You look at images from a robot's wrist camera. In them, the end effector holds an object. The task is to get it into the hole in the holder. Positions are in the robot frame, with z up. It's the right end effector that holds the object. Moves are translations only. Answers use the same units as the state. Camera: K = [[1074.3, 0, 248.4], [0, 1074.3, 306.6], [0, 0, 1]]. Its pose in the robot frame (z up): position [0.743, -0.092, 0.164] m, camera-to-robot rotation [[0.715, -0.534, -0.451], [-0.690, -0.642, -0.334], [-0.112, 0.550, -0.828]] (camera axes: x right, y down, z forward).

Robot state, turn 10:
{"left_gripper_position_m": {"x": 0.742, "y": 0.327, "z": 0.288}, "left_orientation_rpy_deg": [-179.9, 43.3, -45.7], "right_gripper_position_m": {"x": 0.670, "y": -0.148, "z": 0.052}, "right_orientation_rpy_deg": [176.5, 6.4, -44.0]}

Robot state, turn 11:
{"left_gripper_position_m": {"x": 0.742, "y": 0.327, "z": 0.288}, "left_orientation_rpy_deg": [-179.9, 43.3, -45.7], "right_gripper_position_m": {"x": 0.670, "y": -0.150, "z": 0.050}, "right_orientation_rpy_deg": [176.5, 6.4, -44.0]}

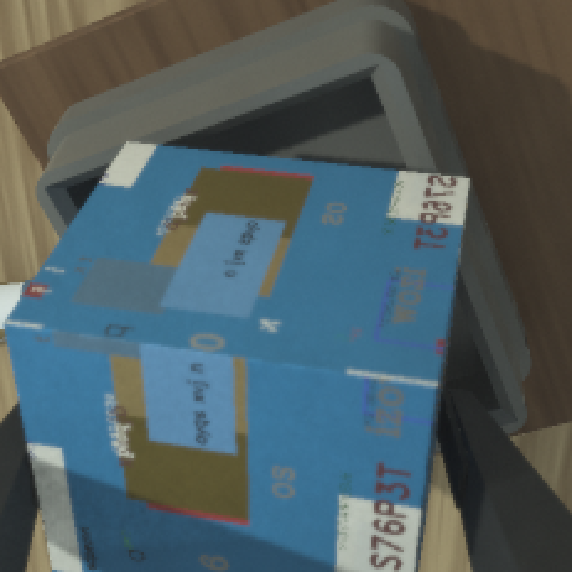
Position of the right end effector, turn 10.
{"x": 0.670, "y": -0.148, "z": 0.052}
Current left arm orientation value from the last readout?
[-179.9, 43.3, -45.7]
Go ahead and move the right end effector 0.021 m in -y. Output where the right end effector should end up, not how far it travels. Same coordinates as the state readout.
{"x": 0.670, "y": -0.171, "z": 0.050}
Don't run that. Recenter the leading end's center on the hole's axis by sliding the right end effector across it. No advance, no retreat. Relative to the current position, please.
{"x": -0.001, "y": 0.000, "z": 0.000}
